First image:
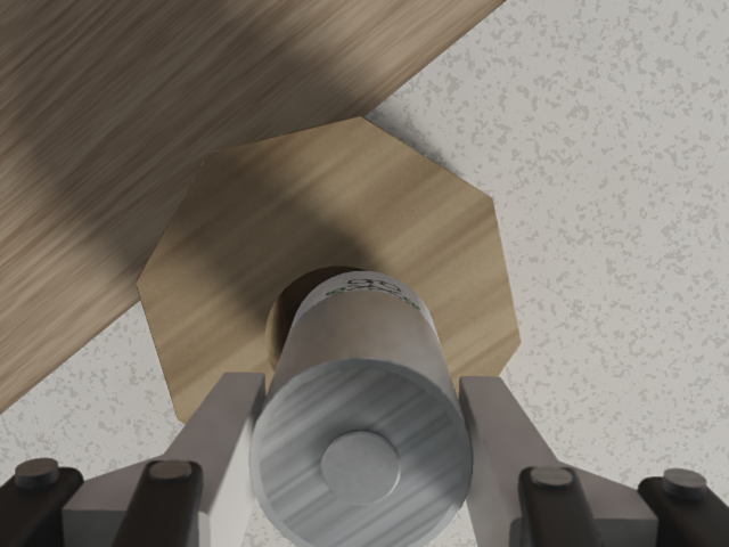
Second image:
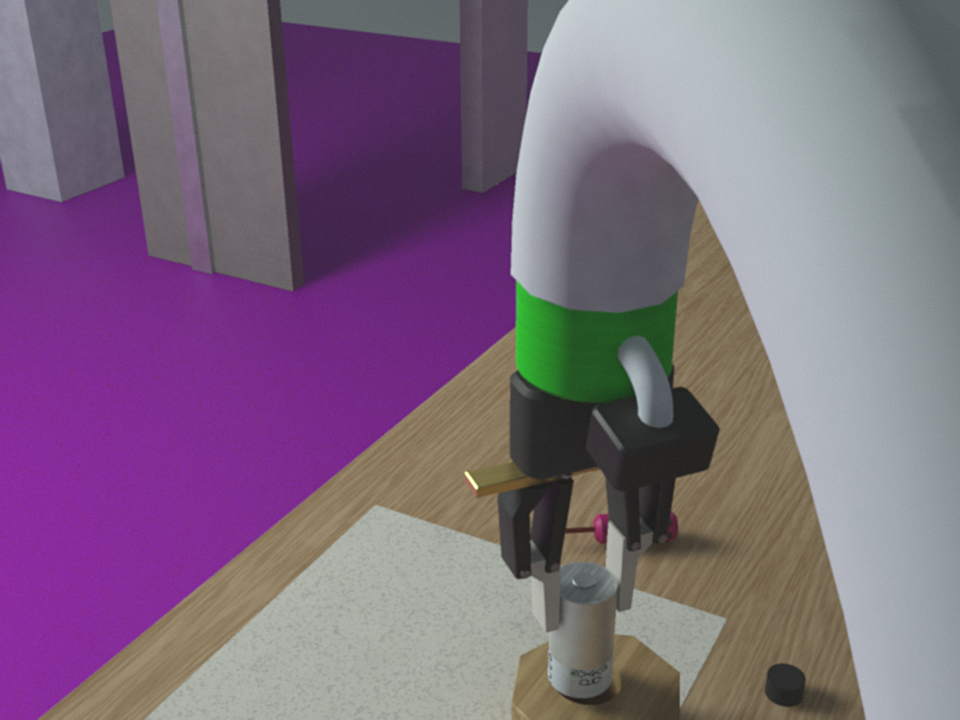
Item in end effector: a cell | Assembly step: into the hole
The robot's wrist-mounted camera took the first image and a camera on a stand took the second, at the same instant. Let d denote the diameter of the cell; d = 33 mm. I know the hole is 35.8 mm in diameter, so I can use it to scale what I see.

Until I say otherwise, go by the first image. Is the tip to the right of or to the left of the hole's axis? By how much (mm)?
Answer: Right, 5.3 mm
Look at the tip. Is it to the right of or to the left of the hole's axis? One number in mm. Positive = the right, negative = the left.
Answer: 5.3
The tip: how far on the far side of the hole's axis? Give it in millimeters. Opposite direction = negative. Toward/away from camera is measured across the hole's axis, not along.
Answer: -2.1
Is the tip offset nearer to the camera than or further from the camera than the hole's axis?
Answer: Nearer
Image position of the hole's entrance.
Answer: [340, 339]
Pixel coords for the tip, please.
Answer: [363, 341]
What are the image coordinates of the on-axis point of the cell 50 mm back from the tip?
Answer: [361, 433]
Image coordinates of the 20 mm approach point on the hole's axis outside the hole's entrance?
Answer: [336, 367]
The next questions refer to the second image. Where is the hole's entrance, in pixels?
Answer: [587, 680]
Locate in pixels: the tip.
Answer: [579, 675]
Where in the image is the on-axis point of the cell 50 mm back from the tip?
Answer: [583, 599]
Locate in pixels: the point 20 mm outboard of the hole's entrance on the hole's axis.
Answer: [588, 650]
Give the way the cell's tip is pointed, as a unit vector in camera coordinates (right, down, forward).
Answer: [0.01, 0.88, 0.47]
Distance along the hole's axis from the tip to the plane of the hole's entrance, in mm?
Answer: 6.7 mm
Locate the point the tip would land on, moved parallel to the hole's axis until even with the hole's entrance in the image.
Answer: [579, 685]
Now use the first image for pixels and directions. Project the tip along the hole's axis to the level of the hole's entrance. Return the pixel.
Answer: [363, 332]
